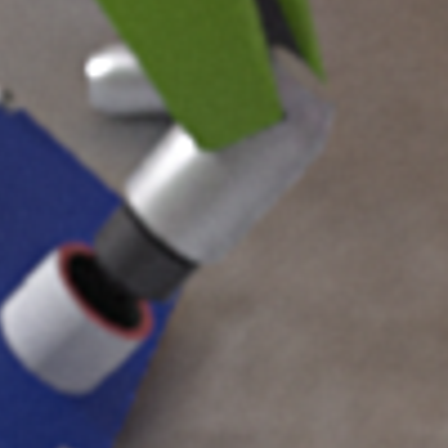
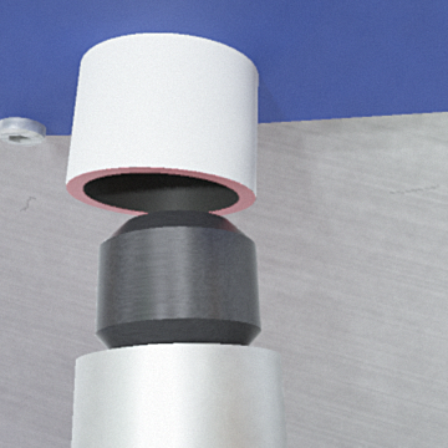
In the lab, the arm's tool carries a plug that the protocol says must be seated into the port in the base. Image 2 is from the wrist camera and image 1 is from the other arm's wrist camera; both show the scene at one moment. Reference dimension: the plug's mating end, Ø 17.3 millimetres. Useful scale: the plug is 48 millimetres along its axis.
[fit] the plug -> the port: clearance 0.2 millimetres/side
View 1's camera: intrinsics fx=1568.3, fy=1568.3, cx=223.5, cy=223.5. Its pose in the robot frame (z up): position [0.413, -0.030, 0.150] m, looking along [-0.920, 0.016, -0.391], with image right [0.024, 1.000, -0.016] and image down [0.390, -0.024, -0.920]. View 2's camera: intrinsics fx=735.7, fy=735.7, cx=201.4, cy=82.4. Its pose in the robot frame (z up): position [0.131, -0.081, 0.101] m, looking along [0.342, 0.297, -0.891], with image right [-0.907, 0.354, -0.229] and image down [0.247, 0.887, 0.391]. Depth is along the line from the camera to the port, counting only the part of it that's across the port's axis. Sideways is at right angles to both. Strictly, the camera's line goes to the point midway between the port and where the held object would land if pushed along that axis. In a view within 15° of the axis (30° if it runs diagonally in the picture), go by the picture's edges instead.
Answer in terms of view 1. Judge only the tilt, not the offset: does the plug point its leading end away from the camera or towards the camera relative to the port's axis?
Towards

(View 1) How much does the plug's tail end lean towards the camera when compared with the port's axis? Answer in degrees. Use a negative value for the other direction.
-5

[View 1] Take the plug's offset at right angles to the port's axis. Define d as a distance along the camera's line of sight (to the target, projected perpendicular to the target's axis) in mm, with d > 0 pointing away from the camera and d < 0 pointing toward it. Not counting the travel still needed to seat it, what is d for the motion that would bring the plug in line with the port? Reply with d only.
-2

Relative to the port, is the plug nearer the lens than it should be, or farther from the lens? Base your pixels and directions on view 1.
Farther

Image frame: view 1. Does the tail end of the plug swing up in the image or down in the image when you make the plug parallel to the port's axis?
Down

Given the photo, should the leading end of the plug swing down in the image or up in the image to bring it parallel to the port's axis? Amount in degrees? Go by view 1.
Up, 3 degrees
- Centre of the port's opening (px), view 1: (104, 291)
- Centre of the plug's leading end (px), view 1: (123, 277)
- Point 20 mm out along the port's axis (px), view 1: (180, 217)
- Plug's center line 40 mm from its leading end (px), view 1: (273, 110)
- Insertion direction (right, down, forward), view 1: [-0.66, 0.64, 0.39]
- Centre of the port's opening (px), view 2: (161, 195)
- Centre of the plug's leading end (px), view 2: (177, 227)
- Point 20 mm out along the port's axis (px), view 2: (147, 386)
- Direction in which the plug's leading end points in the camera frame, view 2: [-0.03, -0.88, 0.47]
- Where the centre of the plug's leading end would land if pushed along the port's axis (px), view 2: (179, 196)
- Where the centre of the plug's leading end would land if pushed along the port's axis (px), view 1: (110, 289)

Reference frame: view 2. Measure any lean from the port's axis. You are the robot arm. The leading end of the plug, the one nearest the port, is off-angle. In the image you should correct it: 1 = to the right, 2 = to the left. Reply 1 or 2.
1

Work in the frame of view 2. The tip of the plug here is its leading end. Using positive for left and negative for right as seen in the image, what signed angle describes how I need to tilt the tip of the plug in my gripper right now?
-4°
